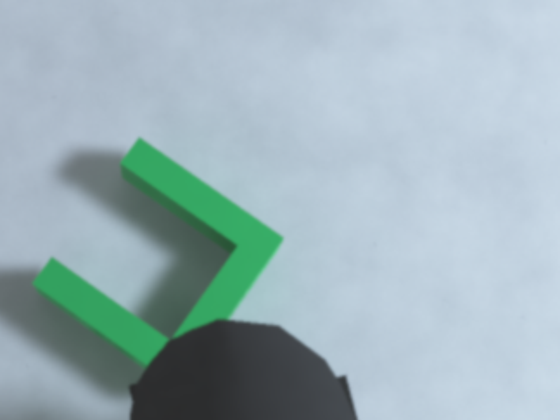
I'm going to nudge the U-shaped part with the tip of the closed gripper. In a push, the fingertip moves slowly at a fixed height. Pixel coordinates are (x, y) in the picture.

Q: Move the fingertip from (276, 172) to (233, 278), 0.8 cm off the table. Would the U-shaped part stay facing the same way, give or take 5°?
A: No.
